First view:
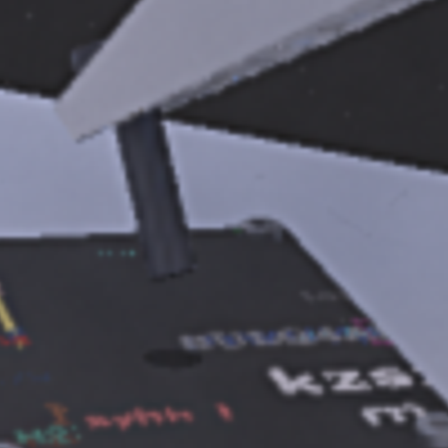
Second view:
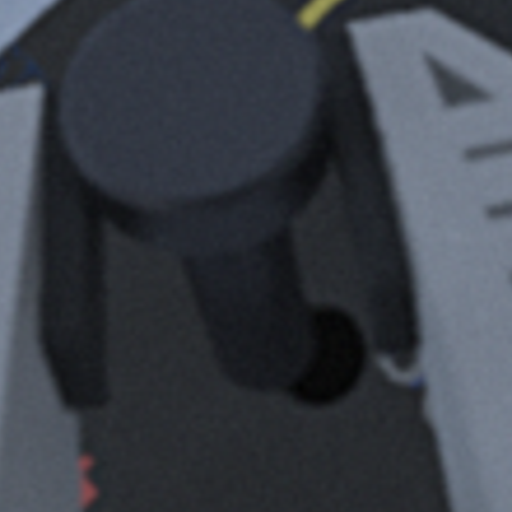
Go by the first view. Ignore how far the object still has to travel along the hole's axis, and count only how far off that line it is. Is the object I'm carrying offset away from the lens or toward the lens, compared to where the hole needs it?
It's offset toward the lens.
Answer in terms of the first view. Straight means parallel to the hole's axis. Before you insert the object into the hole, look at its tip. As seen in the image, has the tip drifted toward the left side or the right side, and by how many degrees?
The right side, 15 degrees
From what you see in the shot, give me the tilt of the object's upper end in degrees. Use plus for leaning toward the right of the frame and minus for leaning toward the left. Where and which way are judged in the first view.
-15°
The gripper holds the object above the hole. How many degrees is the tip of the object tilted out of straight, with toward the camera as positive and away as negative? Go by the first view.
+14°
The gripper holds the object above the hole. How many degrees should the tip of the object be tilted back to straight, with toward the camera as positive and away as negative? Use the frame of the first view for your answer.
-14°
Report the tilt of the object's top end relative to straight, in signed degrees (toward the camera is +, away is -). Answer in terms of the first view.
-14°
